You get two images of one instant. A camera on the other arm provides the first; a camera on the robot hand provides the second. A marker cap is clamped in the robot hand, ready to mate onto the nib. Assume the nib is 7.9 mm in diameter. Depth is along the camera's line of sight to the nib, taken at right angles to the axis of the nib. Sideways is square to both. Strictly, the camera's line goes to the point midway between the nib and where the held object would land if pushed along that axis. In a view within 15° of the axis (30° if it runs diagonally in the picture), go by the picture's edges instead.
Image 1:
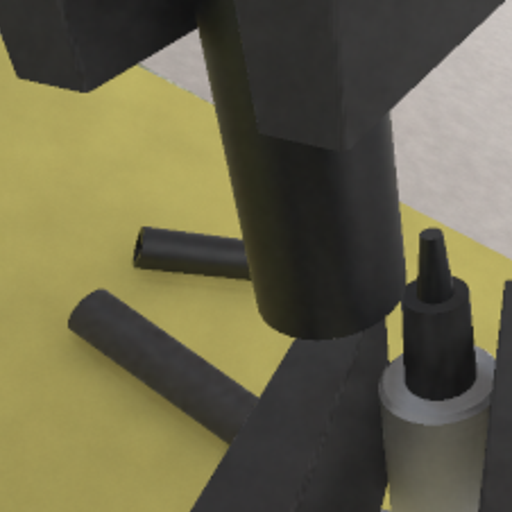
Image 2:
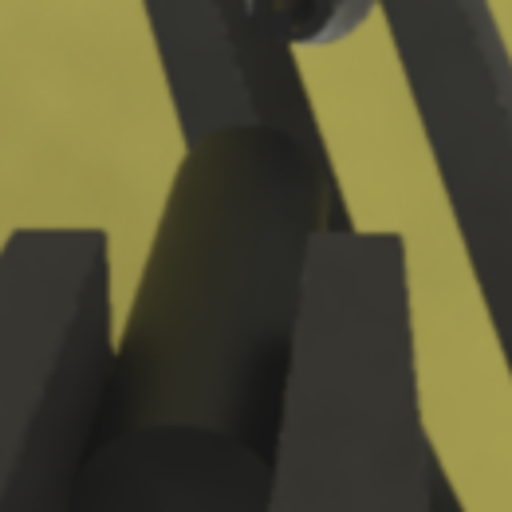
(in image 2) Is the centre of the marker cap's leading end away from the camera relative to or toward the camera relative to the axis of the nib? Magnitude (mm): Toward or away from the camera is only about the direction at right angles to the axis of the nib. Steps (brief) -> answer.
Image 2: leading end at [250, 196], nib at [280, 24]
Image 1: leading end at [333, 289], nib at [431, 233]
Let g be the gap along the axis, d the offset away from image 2's camera, and s the offset to the right in image 2
s ≈ 4.1 mm
In image 2 it looks 13.4 mm out along the axis: 0.28 g + 0.96 d - 0.05 s = 13.4
In image 1 it looks -4.2 mm out along the axis: 0.86 g - 0.29 d - 0.42 s = -4.2
Solving: g = 1.7 mm, d = 13.7 mm
Answer: Away, 13.7 mm
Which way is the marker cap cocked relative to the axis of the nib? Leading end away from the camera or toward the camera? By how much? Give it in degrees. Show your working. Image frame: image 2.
Leading end at [250, 196]
30 mm back along its center line: [202, 415]
If it were straight, that would be at [175, 365]
The difference has a component of 34.8 px away from the camera
At about 14.59 px/mm, that's 34.8 / 14.59 = 2.4 mm
Its tail end leans asin(2.4 / 30) = 5° that way, so its leading end points toward the camera
Answer: Toward, 5°
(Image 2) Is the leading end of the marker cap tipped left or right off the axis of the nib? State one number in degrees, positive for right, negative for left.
-6
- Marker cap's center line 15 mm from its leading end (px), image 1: [311, 146]
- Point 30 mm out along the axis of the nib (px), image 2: [213, 142]
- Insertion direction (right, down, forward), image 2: [0.06, -0.16, 0.98]
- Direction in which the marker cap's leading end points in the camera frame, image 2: [0.01, -0.28, 0.96]
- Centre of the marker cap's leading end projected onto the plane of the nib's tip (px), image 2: [254, 188]
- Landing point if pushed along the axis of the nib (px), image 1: [335, 306]
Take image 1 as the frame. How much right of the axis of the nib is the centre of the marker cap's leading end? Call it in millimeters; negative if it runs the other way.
-9.5
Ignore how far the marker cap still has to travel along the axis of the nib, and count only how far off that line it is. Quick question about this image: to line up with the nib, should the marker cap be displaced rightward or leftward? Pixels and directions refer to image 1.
It should be displaced rightward.
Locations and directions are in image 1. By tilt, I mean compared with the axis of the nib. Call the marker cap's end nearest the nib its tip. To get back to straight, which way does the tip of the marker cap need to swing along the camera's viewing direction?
Toward the camera
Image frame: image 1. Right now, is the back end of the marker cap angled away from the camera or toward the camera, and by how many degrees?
Toward the camera, 7 degrees
